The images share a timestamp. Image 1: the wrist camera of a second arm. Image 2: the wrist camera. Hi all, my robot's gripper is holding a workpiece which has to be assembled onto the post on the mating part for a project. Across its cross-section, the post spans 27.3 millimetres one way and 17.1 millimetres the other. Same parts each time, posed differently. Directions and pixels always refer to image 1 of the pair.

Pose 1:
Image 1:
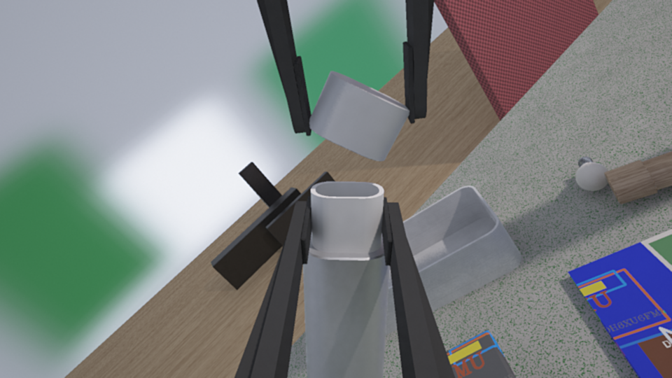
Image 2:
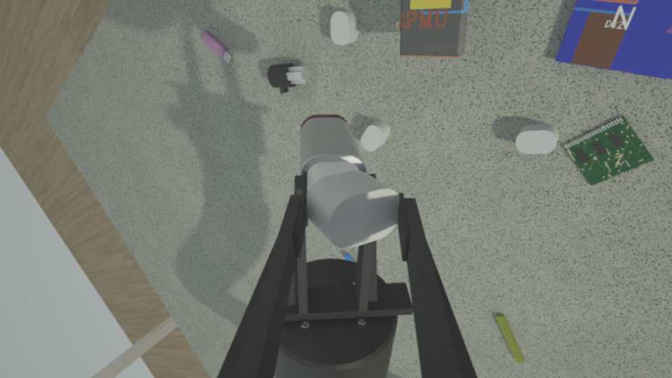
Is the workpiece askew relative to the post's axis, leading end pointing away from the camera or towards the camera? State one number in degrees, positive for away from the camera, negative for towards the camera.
1

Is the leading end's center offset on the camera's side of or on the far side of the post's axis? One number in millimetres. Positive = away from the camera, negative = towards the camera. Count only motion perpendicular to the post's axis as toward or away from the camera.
7.3

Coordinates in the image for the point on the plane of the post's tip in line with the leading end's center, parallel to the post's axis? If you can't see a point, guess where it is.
(346, 182)

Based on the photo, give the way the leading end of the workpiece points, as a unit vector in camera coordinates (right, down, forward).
[-0.42, 0.84, 0.35]

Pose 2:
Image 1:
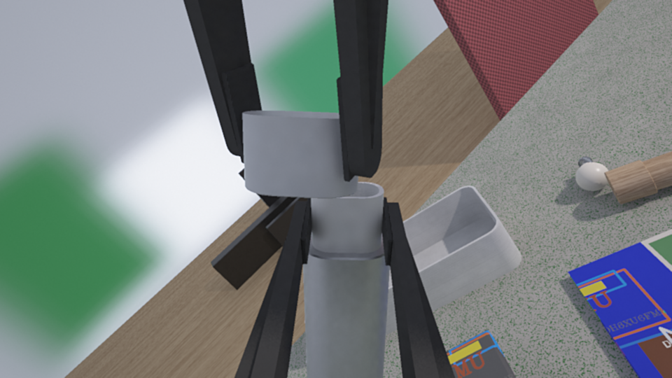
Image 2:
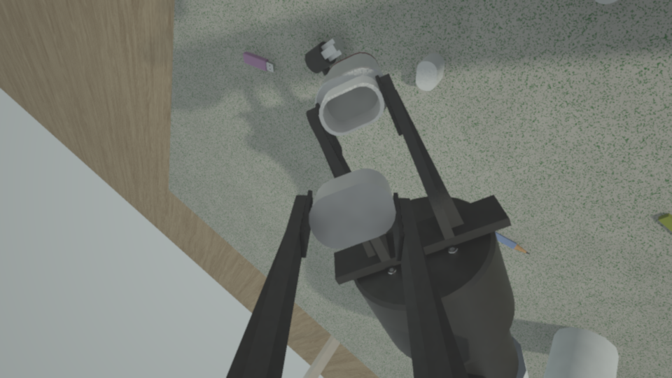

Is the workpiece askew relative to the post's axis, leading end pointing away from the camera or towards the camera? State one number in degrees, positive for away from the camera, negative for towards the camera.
-6

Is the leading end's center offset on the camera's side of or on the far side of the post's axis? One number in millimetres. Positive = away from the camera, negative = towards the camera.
-30.7

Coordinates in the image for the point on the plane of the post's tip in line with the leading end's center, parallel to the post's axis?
(303, 226)

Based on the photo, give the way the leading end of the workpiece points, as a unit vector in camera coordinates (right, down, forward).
[-0.03, 0.96, 0.26]

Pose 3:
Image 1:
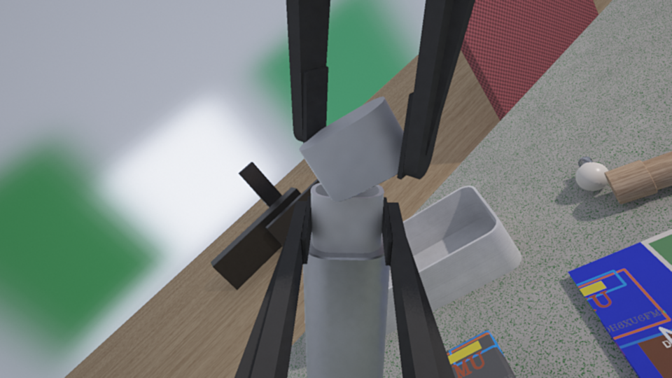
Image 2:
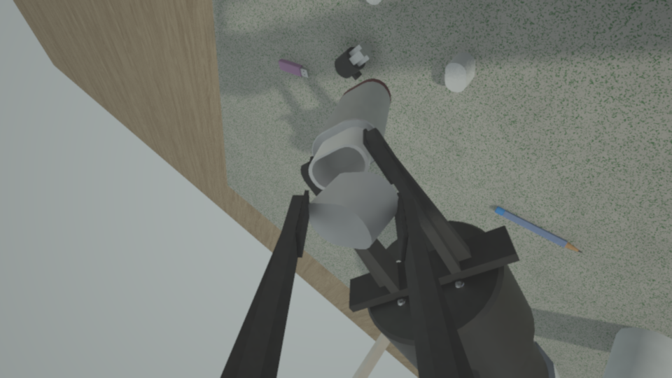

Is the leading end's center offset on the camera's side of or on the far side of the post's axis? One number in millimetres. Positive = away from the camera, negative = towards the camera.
-11.6

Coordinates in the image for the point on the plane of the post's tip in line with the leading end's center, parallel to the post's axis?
(371, 202)

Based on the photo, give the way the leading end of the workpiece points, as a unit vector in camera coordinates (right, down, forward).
[0.52, 0.80, 0.28]

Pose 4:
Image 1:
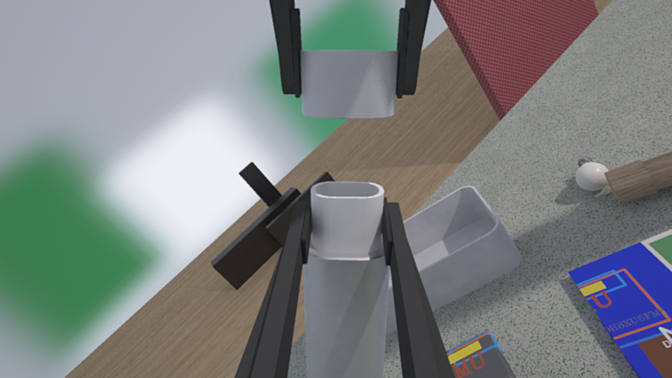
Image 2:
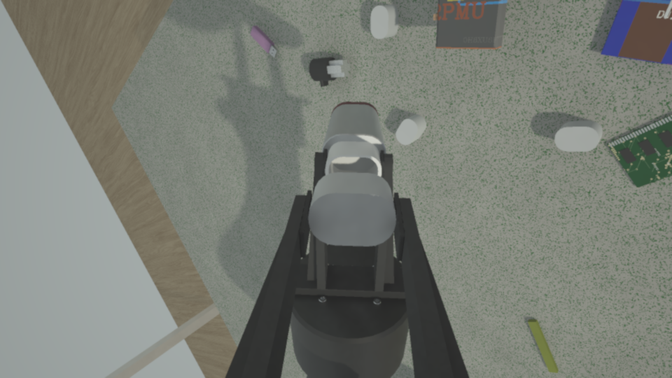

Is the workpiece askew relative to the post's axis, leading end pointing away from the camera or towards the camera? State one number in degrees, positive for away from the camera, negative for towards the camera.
0

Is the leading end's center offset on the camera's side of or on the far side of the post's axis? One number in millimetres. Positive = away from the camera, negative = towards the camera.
0.0

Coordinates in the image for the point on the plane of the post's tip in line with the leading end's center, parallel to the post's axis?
(347, 189)

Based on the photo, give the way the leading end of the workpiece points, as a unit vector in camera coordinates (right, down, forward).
[0.00, 0.93, 0.36]
